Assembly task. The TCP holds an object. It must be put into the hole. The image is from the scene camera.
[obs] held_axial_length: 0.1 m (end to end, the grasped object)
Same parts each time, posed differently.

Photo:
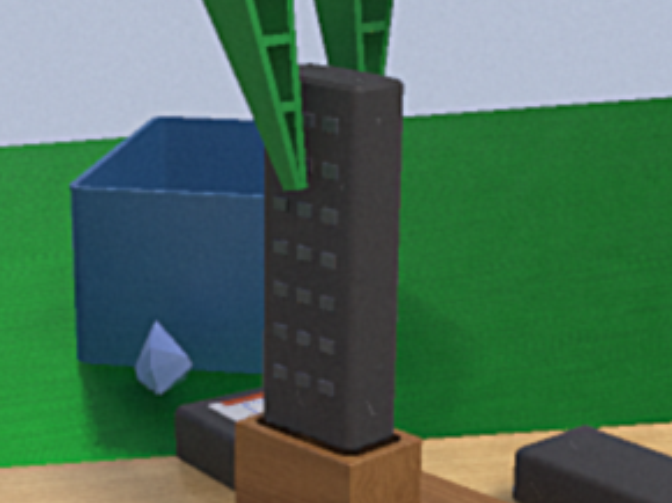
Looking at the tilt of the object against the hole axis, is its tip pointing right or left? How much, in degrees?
0°
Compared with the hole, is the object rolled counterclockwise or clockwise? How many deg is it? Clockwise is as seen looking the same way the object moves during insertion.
0°
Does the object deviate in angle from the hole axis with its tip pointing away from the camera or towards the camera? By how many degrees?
0°
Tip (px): (327, 428)
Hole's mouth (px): (327, 429)

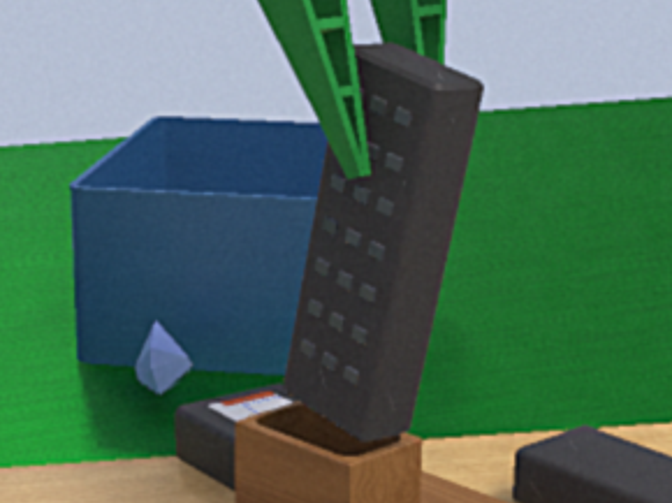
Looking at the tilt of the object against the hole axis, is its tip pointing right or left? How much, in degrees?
Left, 9°
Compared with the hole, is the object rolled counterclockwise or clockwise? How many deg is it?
Clockwise, 3°
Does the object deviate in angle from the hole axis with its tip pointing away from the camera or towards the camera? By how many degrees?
Away, 4°
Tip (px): (345, 411)
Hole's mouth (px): (327, 429)

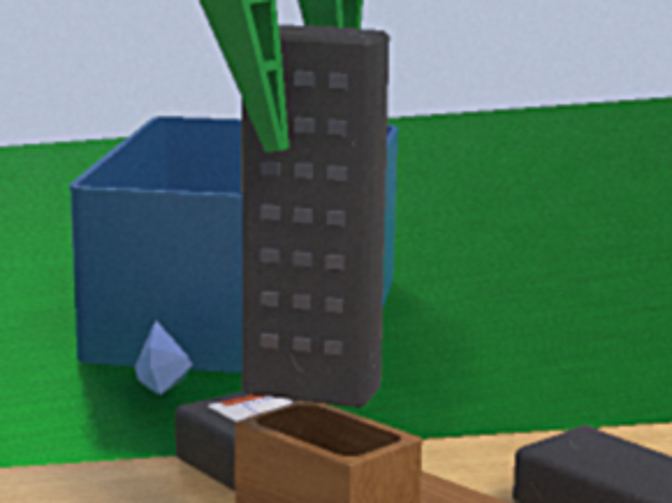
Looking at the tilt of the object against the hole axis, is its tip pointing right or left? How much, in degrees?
0°
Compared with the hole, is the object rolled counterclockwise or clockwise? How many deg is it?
Counterclockwise, 29°
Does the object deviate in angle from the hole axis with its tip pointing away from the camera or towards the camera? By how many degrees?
0°
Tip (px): (311, 391)
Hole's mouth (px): (327, 429)

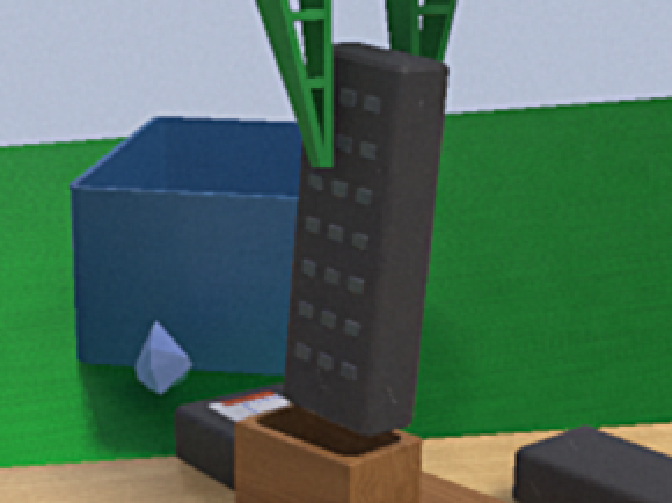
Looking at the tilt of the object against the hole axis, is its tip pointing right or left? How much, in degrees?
Left, 4°
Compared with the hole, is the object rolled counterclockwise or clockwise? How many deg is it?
Clockwise, 2°
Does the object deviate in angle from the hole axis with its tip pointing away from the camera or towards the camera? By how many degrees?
0°
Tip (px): (346, 413)
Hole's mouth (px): (327, 429)

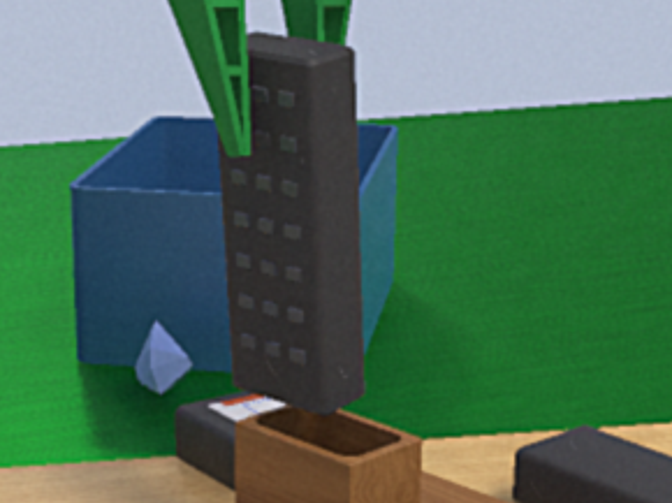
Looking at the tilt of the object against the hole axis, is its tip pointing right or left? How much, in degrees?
Right, 3°
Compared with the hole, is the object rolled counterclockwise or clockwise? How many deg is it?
Counterclockwise, 5°
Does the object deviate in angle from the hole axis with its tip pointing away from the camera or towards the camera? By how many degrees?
Away, 5°
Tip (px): (298, 392)
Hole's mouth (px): (327, 429)

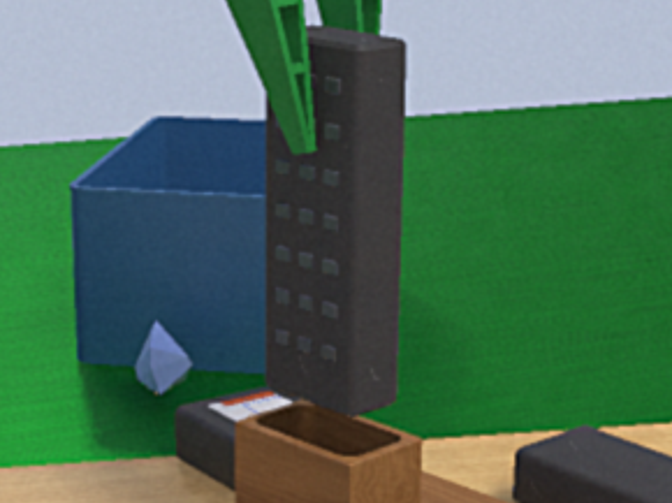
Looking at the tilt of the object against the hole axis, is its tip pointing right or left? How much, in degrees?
0°
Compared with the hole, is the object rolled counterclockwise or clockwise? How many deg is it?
0°
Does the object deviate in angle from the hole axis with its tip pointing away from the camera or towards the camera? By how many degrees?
0°
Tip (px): (330, 395)
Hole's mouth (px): (327, 429)

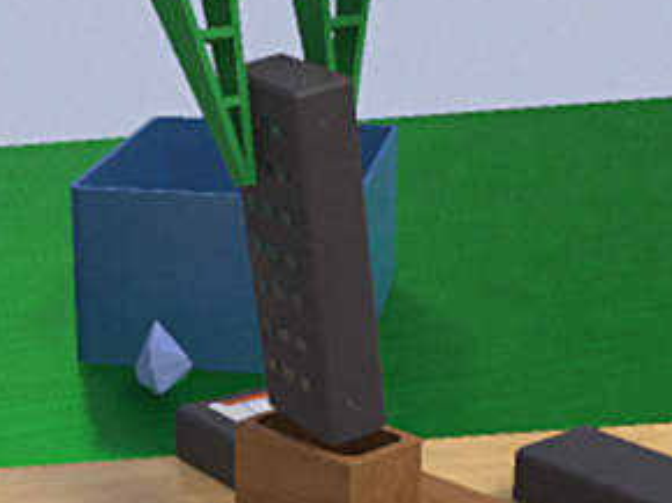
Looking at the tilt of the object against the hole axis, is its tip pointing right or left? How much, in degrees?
Right, 7°
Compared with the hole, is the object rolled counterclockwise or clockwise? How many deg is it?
Clockwise, 13°
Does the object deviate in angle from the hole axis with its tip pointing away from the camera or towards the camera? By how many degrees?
Away, 7°
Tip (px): (326, 417)
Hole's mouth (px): (327, 429)

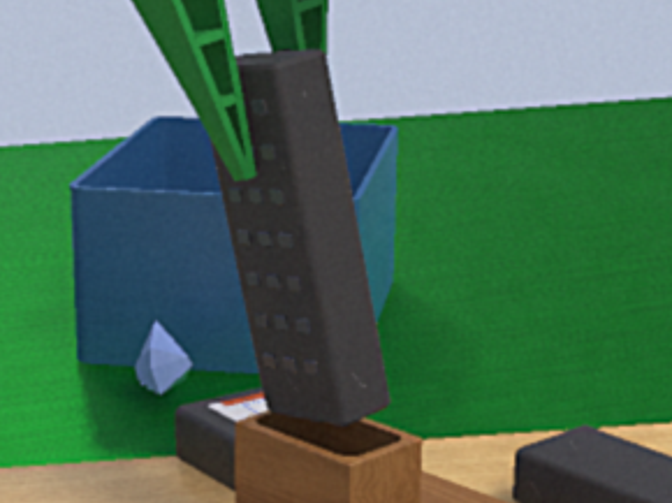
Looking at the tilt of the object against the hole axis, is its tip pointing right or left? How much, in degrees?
Right, 11°
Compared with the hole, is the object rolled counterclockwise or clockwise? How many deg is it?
Clockwise, 4°
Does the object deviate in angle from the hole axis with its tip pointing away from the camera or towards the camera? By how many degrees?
Towards, 2°
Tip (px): (328, 409)
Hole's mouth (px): (327, 429)
